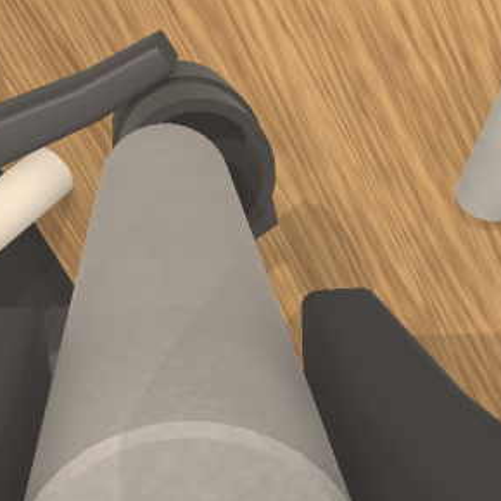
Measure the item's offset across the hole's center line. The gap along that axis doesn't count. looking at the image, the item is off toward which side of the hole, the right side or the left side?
the left side

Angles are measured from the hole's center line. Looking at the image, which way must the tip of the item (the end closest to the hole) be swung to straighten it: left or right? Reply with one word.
left

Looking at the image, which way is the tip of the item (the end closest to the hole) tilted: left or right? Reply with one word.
right

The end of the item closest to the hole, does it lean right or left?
It leans right.
